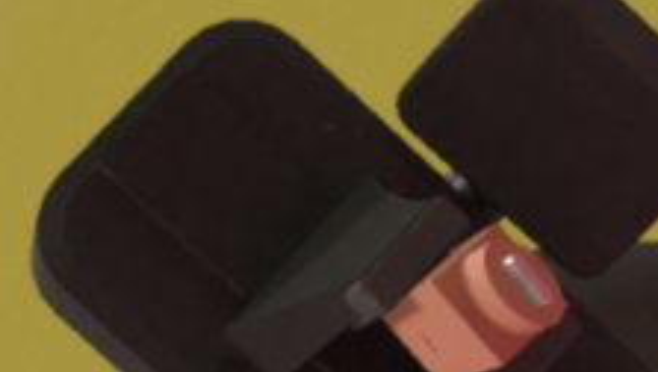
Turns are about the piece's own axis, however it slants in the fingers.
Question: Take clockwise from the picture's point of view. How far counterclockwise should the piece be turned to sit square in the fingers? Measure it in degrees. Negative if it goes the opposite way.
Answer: 6
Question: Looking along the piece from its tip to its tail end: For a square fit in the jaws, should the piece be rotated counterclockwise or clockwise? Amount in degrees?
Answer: 6° counterclockwise
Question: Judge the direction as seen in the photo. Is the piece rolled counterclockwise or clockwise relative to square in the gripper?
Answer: Clockwise
